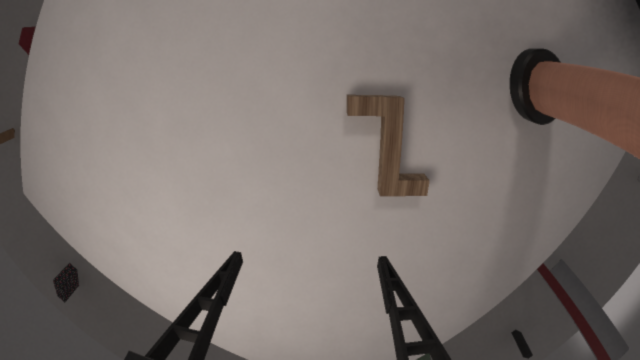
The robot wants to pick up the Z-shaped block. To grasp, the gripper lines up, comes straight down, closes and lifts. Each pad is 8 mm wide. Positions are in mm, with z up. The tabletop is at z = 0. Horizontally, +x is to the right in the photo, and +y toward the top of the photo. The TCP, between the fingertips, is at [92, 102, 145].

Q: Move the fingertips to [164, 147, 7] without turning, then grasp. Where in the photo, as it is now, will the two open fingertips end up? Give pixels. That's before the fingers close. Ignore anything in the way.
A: [352, 126] and [427, 129]

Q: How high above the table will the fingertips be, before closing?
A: 7 mm

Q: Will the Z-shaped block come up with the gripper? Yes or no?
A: Yes
